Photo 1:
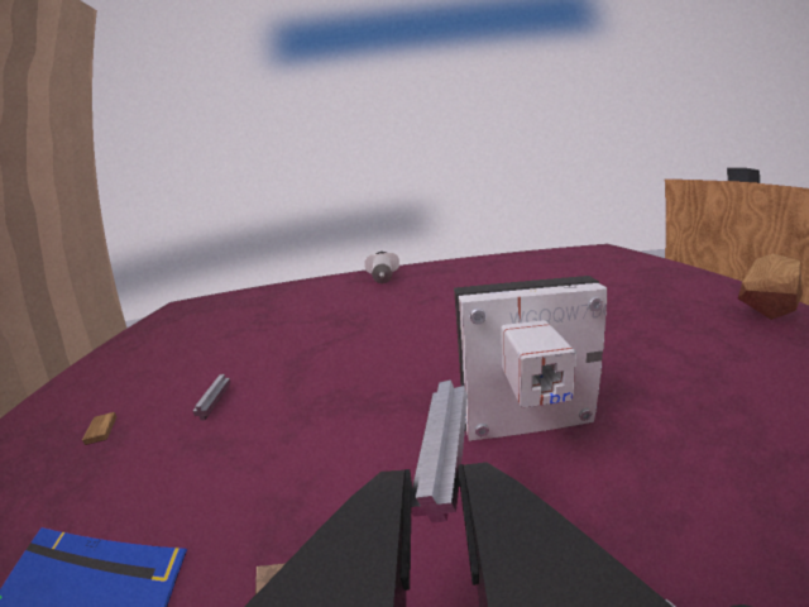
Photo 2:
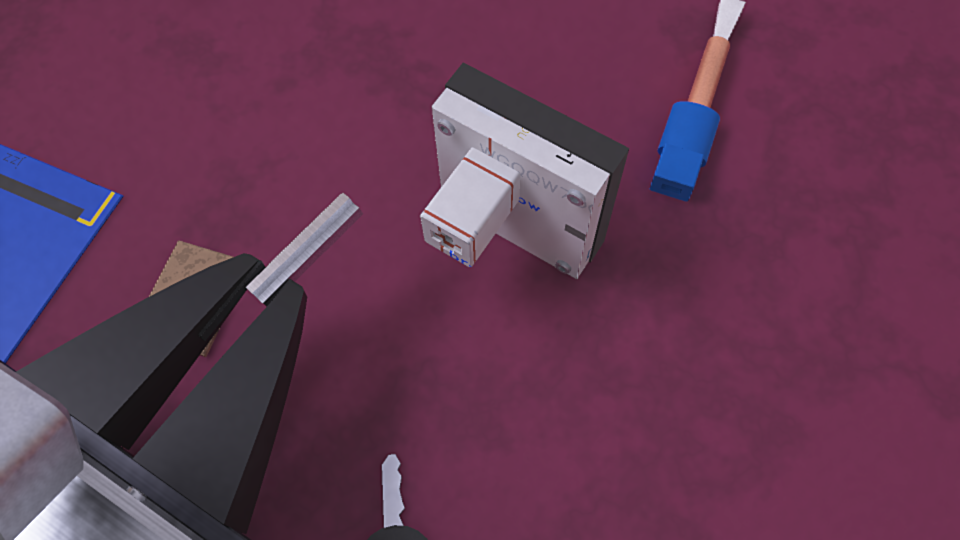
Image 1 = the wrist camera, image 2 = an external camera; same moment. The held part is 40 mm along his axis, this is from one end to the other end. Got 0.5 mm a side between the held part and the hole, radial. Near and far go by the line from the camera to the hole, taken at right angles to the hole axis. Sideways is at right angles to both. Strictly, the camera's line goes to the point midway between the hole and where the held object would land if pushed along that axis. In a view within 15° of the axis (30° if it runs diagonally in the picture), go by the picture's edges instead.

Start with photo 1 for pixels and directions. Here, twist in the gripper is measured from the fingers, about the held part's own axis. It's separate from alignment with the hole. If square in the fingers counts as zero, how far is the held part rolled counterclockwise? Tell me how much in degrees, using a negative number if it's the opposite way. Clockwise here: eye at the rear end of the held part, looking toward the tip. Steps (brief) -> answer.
Across its tip, its midline runs from [435, 397] to [465, 390]
Square in the fingers, that would run from [434, 394] to [466, 394]
So it's rolled about 16° counterclockwise
=> 16
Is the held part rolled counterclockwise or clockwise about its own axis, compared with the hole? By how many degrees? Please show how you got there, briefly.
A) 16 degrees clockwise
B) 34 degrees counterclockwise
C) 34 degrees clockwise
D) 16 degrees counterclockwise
Across its tip, its midline runs from [435, 397] to [465, 390]
Matched to the hole, that would run from [434, 394] to [466, 394]
So it's rolled about 16° counterclockwise
=> D
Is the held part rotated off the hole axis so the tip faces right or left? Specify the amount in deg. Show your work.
Tip at [450, 394]
30 mm back along its center line: [438, 474]
If it were straight, that would be at [461, 463]
The difference has a component of 26.8 px left
At about 4.56 px/mm, that's 26.8 / 4.56 = 5.9 mm
Its rear end leans asin(5.9 / 30) = 11° that way, so its tip points right
=> 11 degrees right
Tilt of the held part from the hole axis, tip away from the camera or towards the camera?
towards
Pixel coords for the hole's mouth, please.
[548, 380]
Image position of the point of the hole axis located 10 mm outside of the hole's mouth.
[559, 396]
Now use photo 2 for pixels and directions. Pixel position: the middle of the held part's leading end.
[352, 203]
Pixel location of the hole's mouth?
[446, 242]
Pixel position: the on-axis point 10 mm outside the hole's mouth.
[427, 267]
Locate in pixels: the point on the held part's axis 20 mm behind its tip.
[305, 250]
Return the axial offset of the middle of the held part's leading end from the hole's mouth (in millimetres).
5.4
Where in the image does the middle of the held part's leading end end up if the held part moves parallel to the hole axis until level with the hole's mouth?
[362, 190]
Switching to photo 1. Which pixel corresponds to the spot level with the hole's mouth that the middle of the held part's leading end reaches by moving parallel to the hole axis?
[448, 385]
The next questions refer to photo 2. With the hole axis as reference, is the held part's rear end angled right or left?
left
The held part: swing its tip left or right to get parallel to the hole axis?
left
